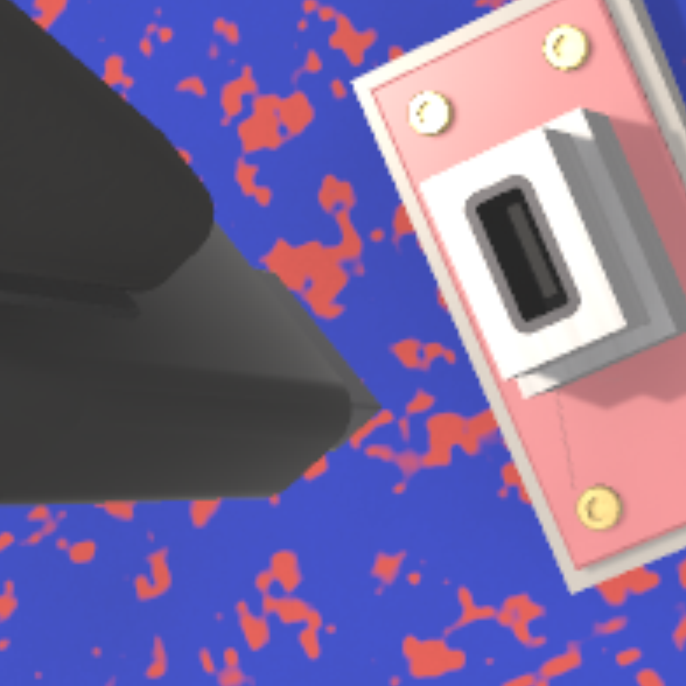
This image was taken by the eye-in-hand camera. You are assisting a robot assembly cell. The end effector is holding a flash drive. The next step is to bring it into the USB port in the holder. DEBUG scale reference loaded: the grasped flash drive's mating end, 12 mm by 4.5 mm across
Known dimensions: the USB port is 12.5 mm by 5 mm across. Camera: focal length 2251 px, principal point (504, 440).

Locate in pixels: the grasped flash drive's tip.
(305, 361)
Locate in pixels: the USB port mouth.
(522, 254)
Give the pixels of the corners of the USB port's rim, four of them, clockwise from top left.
(474, 206), (519, 184), (570, 303), (524, 323)
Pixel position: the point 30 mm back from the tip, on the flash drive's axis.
(83, 335)
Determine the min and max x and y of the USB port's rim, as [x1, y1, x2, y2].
[474, 184, 570, 323]
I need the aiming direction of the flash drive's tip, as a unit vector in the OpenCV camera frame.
[0.31, 0.01, 0.95]
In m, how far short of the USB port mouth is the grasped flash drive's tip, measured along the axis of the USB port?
Hard to tell from nearly end-on: about 0.058 to 0.081 m. A side view would settle it.
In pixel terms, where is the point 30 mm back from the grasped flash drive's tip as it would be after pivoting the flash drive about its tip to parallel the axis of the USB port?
(117, 388)
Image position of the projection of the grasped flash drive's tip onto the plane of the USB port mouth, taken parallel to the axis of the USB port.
(554, 325)
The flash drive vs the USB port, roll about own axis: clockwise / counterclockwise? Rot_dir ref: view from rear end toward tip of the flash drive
counterclockwise
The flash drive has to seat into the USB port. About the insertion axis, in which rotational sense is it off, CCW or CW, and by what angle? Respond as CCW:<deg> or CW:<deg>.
CCW:18
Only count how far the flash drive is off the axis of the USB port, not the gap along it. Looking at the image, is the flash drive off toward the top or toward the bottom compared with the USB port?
It's off toward the bottom of the image.
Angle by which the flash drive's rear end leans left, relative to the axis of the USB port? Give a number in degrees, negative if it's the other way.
4
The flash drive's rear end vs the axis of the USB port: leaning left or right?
left
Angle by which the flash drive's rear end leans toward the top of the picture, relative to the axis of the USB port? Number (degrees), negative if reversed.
5
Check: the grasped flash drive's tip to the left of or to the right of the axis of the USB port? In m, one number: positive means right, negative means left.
0.003
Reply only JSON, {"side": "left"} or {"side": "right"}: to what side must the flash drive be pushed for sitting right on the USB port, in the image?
{"side": "left"}
